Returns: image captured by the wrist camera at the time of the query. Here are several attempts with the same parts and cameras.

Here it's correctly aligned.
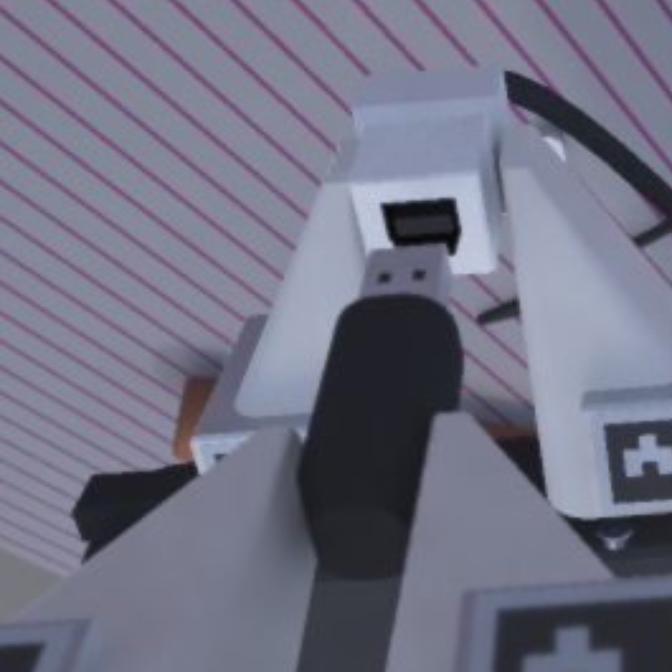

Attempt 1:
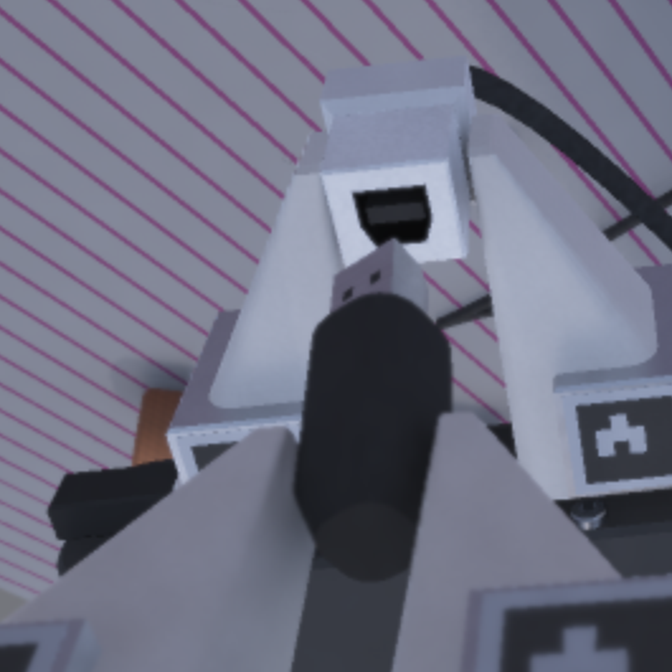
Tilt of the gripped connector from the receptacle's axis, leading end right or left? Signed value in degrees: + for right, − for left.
-3.0
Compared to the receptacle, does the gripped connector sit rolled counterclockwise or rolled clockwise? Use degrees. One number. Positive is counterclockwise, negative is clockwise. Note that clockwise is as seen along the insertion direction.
27.3
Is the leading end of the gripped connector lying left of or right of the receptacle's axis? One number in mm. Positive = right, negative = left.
0.0
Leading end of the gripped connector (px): (386, 278)
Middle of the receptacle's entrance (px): (395, 216)
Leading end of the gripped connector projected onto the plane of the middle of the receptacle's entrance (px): (395, 217)

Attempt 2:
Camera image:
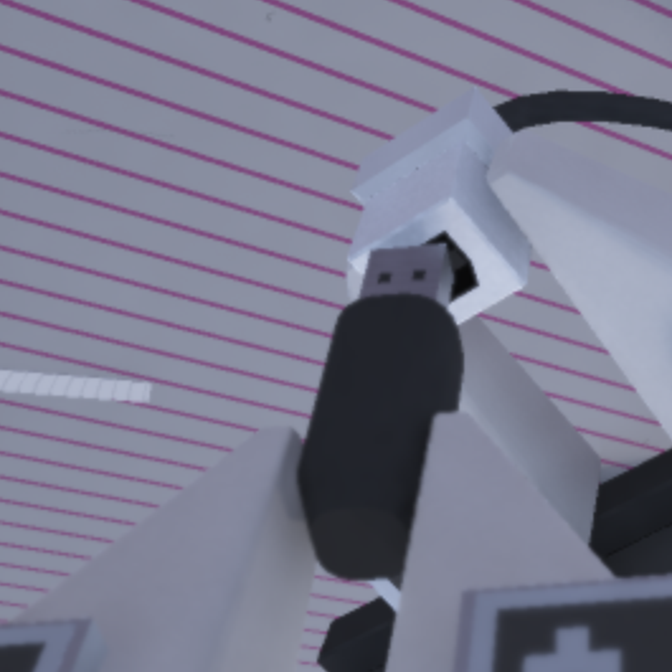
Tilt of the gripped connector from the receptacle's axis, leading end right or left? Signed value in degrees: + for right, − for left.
-2.1
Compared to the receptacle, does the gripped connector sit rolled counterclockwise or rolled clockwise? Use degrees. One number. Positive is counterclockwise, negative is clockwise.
-29.0
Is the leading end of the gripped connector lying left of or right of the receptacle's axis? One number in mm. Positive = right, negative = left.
-2.3
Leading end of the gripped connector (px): (414, 273)
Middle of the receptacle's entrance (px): (436, 273)
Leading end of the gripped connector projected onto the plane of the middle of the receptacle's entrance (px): (417, 262)

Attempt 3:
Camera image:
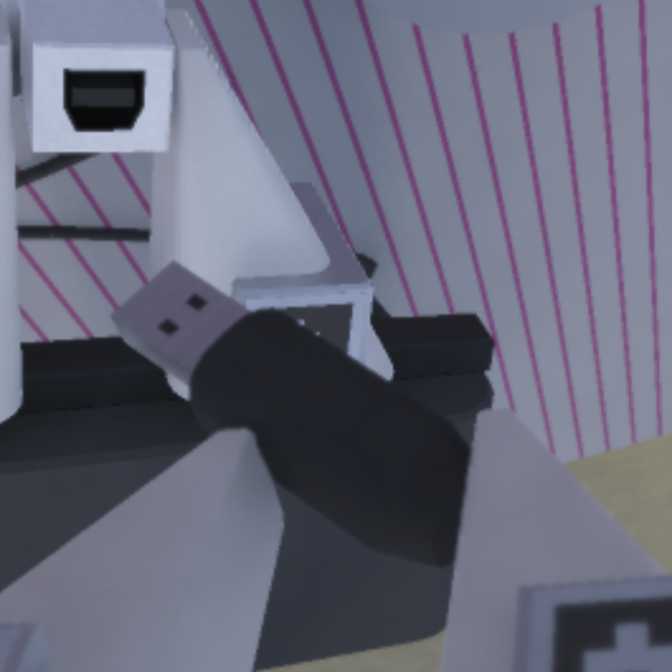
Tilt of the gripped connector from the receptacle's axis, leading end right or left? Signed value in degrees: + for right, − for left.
-30.4
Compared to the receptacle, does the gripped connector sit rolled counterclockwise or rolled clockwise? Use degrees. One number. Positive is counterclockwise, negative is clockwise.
24.0
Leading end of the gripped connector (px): (152, 308)
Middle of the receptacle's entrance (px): (104, 100)
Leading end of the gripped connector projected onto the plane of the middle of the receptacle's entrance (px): (106, 144)

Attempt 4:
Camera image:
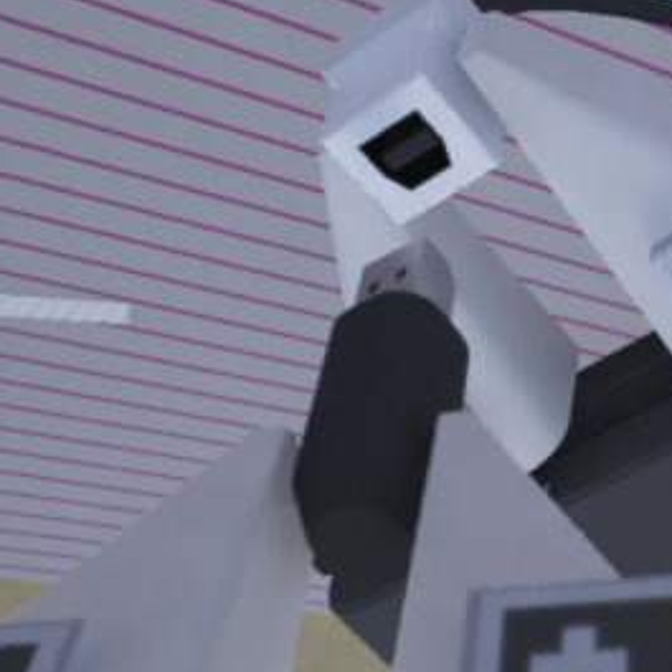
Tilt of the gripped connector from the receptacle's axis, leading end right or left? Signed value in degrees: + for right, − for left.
-0.2
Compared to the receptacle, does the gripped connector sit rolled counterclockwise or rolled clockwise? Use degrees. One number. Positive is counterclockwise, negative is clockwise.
-3.9
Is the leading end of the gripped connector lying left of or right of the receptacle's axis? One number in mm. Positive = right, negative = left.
3.3
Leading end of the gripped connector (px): (415, 273)
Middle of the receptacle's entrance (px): (409, 153)
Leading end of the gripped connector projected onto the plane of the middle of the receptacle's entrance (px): (425, 223)

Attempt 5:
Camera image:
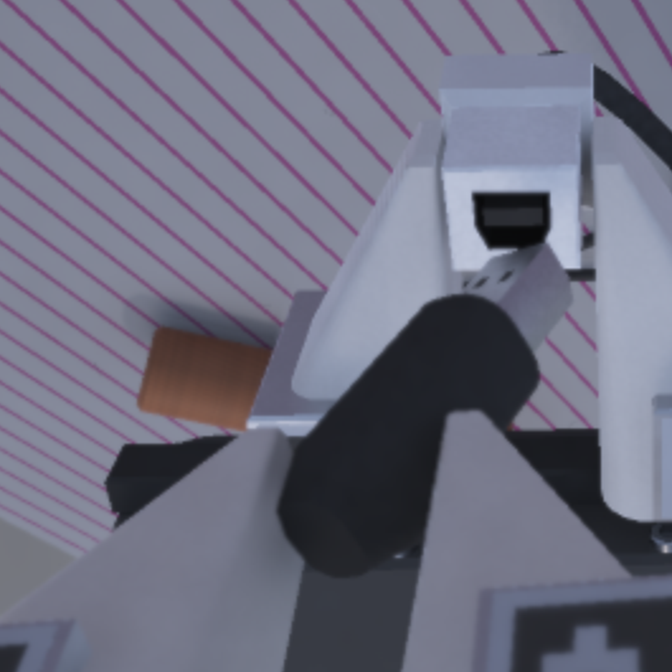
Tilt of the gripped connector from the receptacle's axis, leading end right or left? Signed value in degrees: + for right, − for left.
24.8
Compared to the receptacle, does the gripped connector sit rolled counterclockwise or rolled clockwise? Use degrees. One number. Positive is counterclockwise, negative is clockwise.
30.0
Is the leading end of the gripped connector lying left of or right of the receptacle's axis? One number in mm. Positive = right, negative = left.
3.1
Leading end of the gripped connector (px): (537, 276)
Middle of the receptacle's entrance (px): (513, 221)
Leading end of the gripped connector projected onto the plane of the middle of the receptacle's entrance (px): (540, 232)

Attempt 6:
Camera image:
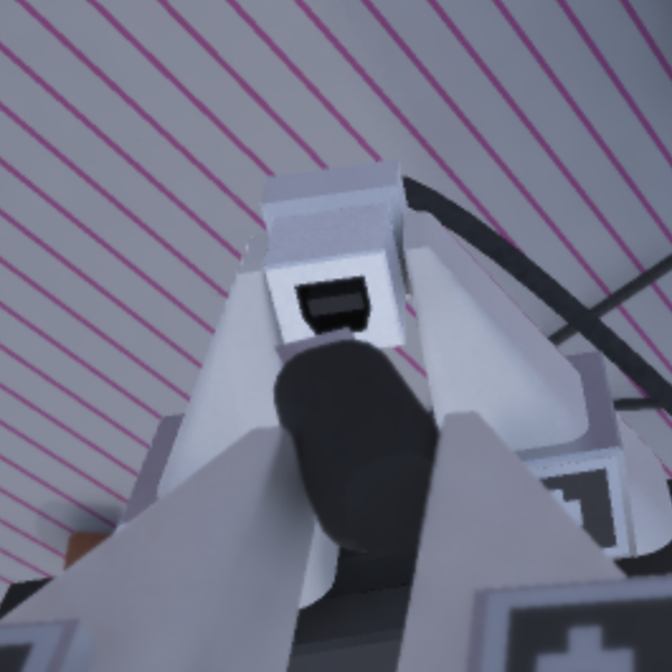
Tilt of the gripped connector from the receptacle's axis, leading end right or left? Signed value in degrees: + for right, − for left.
-11.1
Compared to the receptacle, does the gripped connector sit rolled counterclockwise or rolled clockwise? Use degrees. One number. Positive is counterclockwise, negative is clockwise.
0.0
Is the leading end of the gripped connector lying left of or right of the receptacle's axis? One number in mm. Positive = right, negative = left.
-1.1
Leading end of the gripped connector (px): (318, 367)
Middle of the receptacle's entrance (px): (335, 307)
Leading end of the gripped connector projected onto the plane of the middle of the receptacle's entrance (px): (328, 289)

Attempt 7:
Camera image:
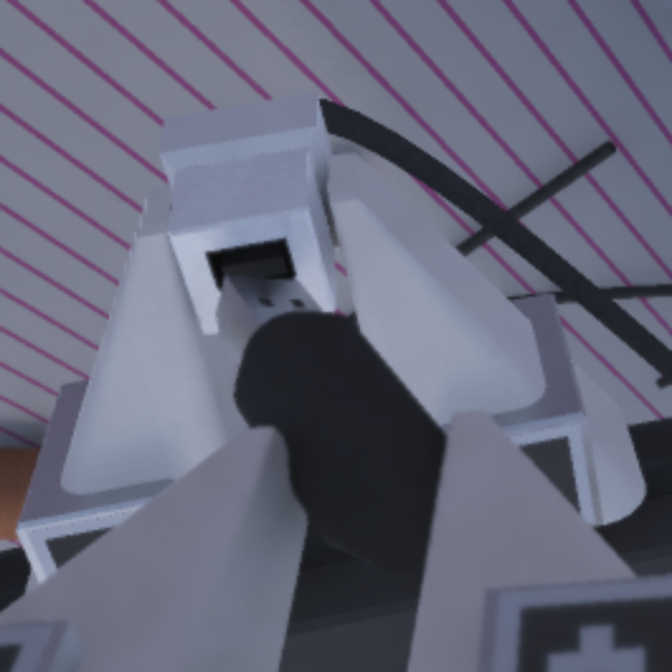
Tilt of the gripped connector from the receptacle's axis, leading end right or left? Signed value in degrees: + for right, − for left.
-20.8
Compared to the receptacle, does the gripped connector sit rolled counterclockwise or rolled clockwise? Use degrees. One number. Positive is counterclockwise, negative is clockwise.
-29.4
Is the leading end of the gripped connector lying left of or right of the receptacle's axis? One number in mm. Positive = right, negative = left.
0.0
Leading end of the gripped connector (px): (253, 308)
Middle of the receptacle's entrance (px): (254, 274)
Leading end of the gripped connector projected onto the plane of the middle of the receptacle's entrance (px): (254, 292)
